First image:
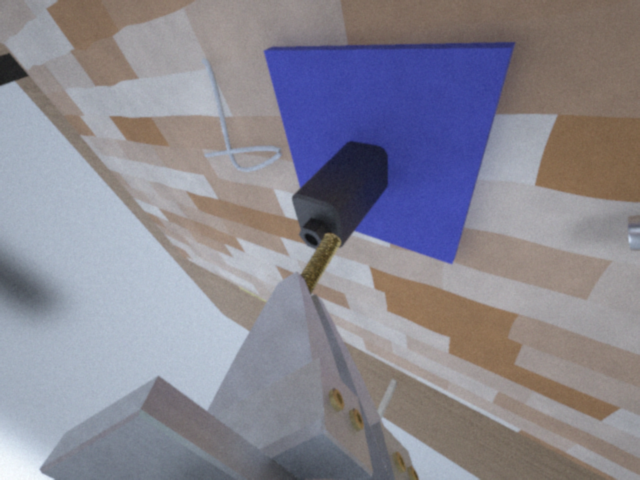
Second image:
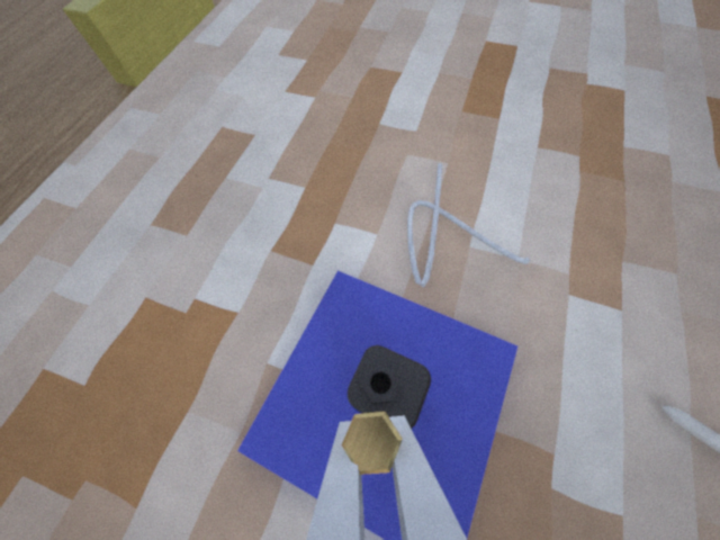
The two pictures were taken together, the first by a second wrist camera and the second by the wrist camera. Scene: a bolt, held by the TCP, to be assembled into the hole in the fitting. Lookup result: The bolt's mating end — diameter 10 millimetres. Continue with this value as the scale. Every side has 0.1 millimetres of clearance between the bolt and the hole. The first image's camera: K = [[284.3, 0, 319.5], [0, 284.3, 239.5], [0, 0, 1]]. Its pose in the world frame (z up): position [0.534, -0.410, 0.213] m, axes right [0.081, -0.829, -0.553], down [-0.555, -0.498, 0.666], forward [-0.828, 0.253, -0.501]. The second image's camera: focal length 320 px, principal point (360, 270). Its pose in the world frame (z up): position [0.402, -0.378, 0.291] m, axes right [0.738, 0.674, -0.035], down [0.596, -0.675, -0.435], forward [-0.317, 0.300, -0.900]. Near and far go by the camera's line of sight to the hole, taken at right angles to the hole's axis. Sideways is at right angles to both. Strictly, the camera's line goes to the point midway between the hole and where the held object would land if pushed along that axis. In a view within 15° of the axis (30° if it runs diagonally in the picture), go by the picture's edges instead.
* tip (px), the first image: (333, 239)
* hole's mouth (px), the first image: (311, 239)
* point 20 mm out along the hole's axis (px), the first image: (291, 263)
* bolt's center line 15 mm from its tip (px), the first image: (320, 260)
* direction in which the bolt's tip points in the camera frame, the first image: [0.47, -0.73, 0.49]
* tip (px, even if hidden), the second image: (383, 429)
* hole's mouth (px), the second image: (380, 382)
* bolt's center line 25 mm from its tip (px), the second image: (379, 434)
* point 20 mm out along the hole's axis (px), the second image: (381, 377)
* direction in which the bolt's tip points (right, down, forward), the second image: [0.13, 0.39, 0.91]
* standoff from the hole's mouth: 0.6 mm
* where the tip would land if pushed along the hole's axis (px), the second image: (383, 429)
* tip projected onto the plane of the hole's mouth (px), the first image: (333, 238)
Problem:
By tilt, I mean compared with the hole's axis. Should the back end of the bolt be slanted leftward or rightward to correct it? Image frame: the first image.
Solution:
It should be slanted leftward.
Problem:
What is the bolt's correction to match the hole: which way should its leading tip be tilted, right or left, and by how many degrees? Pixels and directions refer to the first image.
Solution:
Right, 6 degrees
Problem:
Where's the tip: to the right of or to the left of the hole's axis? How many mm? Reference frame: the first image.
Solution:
right, 9.5 mm
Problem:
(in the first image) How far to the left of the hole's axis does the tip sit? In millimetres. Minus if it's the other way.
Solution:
-9.5
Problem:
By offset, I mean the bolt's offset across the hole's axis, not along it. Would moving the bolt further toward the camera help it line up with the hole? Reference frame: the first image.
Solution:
No
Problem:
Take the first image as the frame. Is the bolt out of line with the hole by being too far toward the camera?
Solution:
Yes
